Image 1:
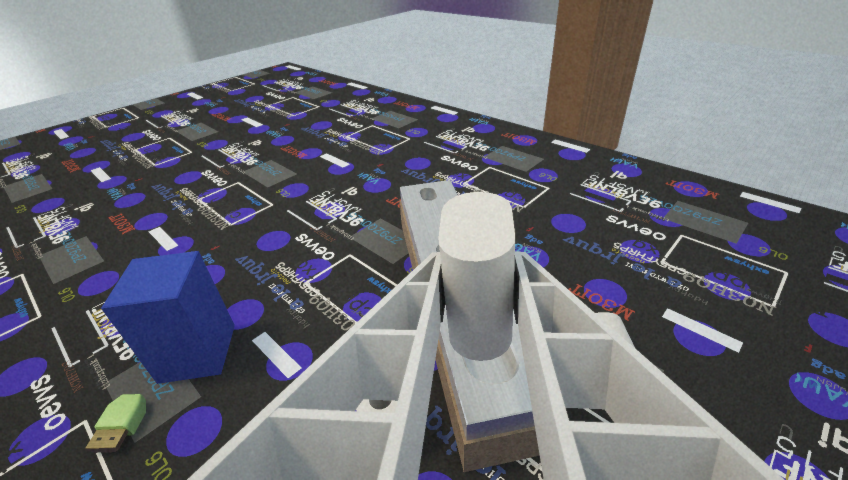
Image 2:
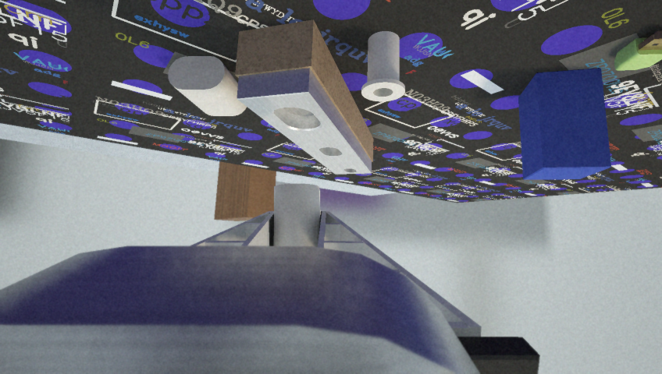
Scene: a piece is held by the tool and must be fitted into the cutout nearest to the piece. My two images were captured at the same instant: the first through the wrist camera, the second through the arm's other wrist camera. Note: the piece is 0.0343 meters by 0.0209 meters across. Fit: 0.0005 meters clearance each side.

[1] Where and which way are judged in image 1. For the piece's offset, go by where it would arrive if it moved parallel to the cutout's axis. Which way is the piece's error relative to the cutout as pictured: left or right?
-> Left
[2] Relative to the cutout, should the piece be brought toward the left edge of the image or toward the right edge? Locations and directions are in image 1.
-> It should be brought toward the right edge.
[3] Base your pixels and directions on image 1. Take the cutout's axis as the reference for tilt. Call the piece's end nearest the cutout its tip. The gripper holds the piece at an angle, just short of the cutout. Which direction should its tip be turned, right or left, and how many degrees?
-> Left, 3 degrees
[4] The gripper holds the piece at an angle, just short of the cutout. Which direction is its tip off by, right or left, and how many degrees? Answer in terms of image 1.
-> Right, 3 degrees
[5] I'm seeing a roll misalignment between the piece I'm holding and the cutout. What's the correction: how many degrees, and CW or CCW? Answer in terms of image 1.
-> 16° CCW
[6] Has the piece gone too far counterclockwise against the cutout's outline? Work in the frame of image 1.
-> No
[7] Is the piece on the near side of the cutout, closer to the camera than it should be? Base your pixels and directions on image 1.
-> Yes
